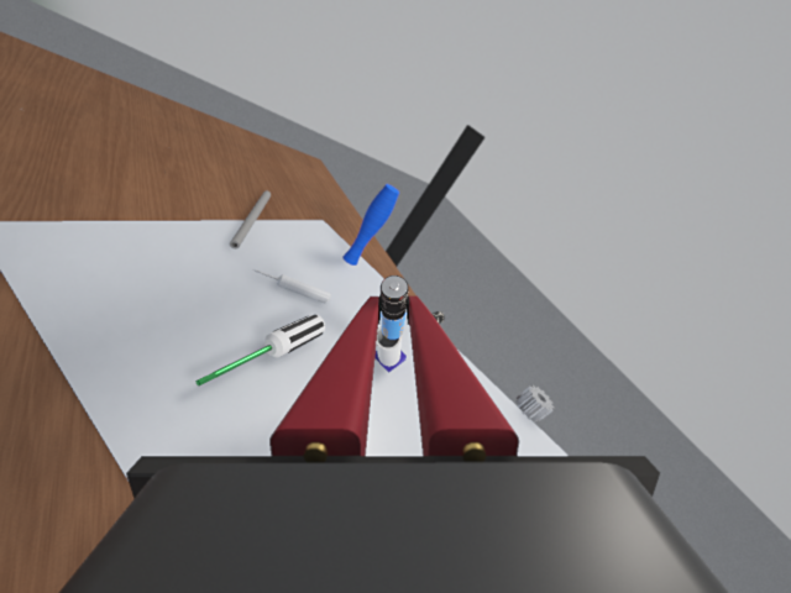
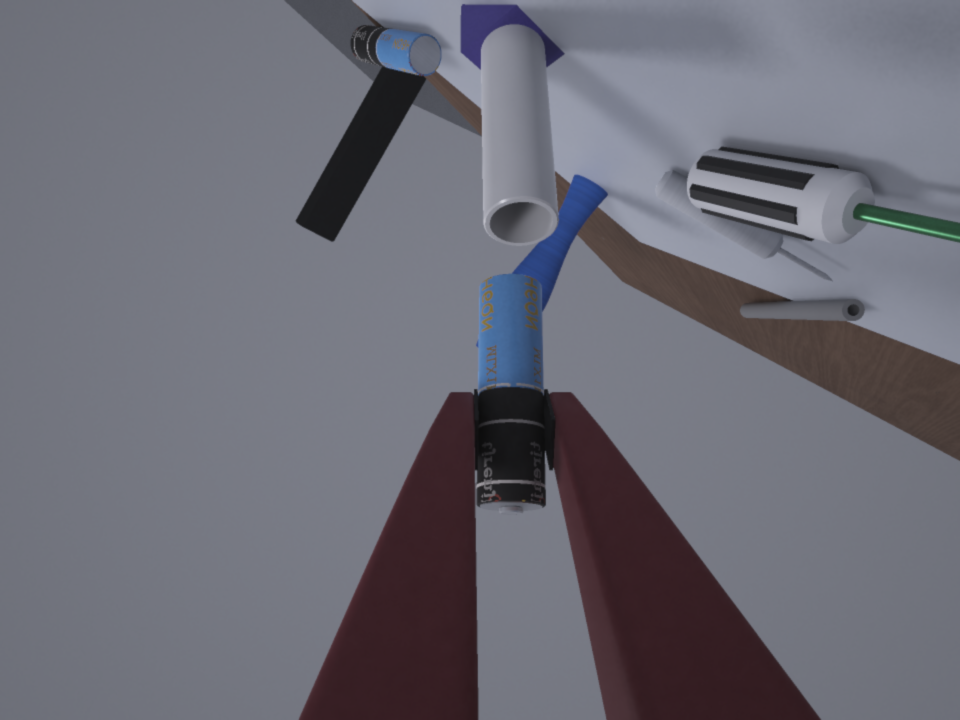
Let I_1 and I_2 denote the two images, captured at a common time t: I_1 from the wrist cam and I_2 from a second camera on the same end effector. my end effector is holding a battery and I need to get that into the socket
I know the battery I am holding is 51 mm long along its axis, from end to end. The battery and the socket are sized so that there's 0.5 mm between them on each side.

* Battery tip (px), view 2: [510, 286]
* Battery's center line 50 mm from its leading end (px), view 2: [511, 507]
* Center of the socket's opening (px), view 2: [521, 223]
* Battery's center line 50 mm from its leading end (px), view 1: [394, 286]
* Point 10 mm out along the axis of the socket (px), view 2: [522, 256]
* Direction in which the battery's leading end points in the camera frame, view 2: [0.01, -0.94, 0.34]
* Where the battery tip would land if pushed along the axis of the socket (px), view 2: [508, 223]
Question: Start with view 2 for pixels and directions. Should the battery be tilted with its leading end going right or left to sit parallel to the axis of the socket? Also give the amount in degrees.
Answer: Left, 1.9°
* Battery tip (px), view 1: [392, 329]
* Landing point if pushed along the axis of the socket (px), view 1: [392, 336]
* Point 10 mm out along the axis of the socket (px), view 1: [387, 332]
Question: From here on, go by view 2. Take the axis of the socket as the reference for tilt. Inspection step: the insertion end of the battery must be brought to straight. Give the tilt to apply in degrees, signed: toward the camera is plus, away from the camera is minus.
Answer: -9.1°
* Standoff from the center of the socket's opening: 18 mm
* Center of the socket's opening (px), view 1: [388, 336]
